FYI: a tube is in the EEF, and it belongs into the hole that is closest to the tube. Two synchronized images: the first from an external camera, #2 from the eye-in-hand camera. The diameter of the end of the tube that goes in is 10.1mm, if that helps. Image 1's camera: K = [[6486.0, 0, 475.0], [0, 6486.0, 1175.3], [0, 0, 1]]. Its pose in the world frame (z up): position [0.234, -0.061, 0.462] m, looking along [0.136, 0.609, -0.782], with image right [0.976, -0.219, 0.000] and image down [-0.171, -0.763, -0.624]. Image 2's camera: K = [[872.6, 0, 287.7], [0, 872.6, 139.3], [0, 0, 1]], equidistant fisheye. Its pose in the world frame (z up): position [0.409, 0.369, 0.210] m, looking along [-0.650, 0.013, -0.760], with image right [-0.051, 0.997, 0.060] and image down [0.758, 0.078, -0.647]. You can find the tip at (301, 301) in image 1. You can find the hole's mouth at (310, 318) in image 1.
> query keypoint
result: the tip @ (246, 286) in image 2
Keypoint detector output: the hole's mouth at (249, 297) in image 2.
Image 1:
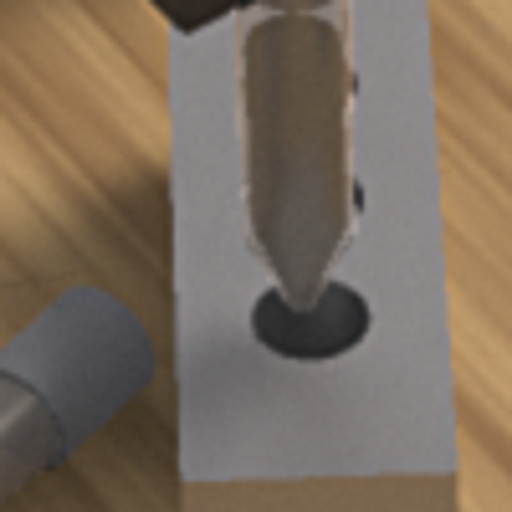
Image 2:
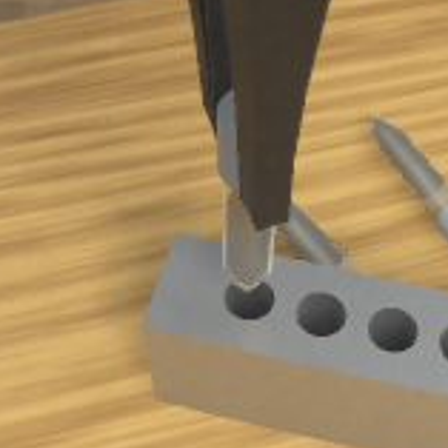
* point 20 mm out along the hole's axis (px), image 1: (306, 156)
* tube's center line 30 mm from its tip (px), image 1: (293, 53)
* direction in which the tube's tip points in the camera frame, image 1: [0.00, 0.62, 0.78]
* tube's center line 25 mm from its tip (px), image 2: (249, 220)
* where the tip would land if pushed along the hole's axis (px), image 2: (246, 293)
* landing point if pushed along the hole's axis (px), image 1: (302, 325)
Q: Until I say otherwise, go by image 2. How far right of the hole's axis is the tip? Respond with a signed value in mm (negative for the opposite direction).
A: -0.7
